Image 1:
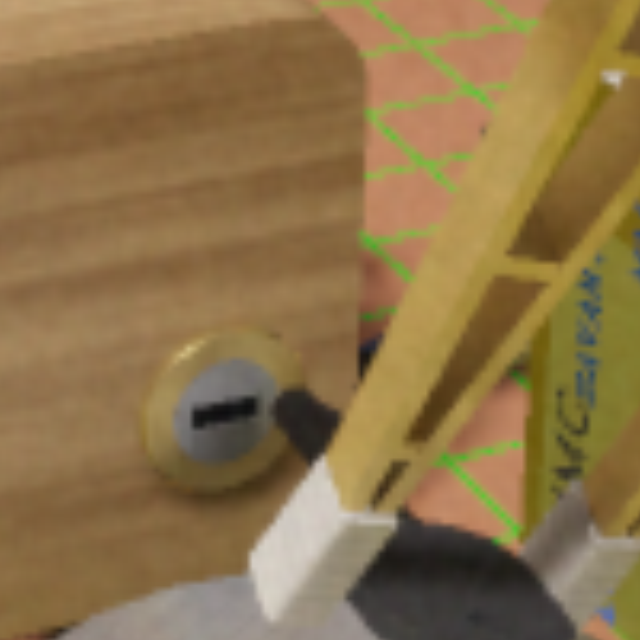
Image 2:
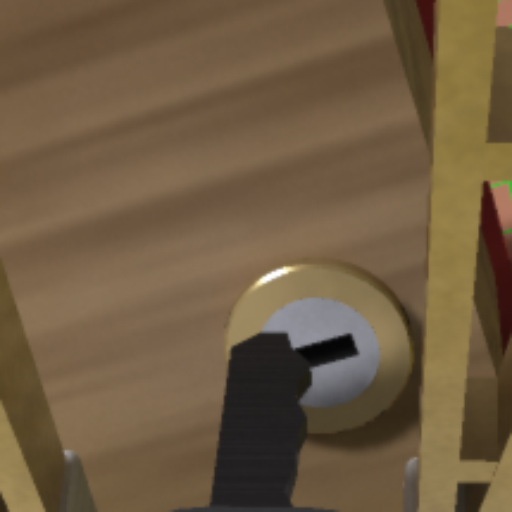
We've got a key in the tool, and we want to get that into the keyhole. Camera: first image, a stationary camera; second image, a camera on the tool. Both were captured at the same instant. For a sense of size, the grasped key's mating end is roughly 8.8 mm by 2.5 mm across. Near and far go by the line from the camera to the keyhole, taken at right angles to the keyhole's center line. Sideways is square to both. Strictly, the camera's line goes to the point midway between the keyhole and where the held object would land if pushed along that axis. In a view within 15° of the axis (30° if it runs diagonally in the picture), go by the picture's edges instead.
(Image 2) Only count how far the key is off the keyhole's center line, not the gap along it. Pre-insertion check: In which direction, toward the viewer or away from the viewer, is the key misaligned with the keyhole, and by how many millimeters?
Toward the viewer, 11.1 mm
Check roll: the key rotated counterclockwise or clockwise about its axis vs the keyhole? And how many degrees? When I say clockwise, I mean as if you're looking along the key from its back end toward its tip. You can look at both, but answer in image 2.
clockwise, 18 deg
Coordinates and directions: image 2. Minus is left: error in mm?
-5.0 mm
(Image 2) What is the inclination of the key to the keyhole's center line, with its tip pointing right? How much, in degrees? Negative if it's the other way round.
-1
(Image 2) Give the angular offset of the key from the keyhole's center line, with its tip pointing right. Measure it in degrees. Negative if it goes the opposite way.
-1
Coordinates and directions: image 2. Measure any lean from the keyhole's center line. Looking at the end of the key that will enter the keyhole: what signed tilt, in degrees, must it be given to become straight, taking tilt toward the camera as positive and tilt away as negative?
-3°
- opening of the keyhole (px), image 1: (226, 411)
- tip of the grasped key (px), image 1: (293, 395)
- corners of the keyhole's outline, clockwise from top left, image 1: (193, 407), (260, 393), (259, 415), (192, 429)
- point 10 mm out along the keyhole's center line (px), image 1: (258, 449)
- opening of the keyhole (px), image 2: (318, 353)
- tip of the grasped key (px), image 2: (275, 342)
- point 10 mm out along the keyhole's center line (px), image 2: (314, 396)
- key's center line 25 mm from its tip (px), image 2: (261, 485)
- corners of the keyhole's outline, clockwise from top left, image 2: (277, 352), (351, 332), (359, 354), (286, 374)
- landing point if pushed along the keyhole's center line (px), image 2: (286, 263)
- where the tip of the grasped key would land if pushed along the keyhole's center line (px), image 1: (231, 326)
